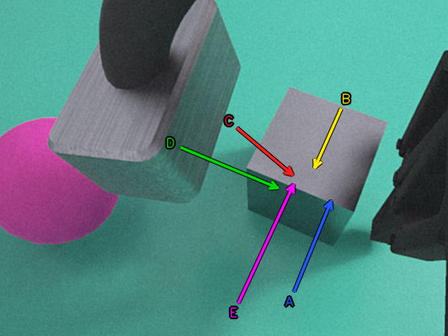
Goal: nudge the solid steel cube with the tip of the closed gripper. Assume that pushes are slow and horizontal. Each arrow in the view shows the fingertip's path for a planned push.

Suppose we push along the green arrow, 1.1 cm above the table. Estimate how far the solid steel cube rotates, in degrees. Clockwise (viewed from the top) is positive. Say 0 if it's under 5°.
-11
